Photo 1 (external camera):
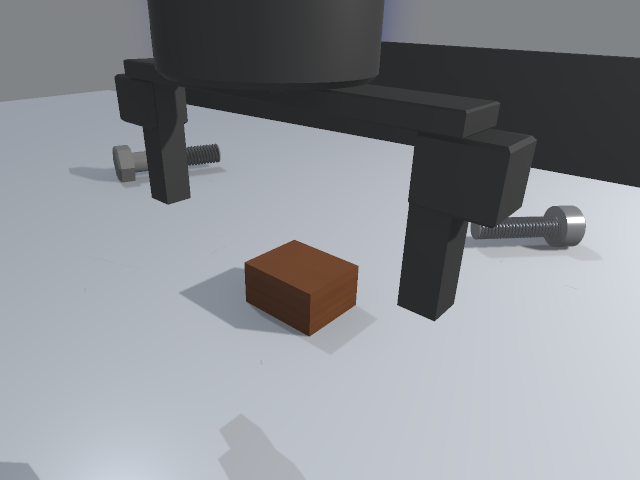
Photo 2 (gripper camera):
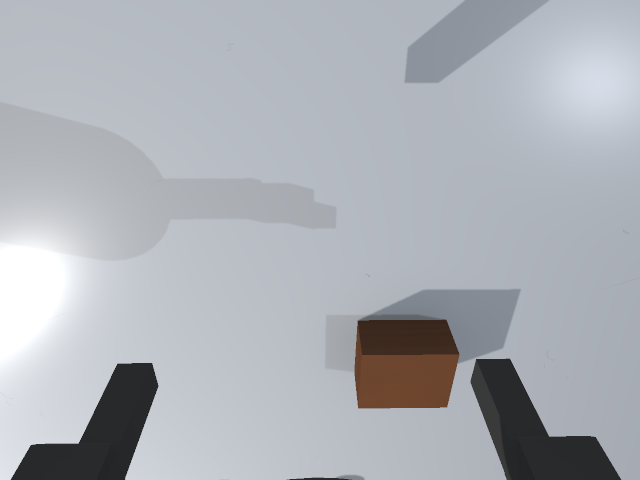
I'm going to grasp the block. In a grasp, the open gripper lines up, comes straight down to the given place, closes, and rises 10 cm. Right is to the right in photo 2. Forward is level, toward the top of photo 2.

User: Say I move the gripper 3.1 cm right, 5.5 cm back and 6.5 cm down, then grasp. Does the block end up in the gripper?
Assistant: Yes

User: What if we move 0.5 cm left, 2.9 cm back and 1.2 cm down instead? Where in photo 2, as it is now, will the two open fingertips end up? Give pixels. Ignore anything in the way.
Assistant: [164, 402] and [436, 398]

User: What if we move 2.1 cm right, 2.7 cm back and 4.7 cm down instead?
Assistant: [242, 334] and [475, 331]

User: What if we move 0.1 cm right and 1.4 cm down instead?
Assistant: [170, 343] and [463, 340]

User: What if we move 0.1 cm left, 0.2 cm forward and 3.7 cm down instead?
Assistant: [179, 300] and [443, 298]
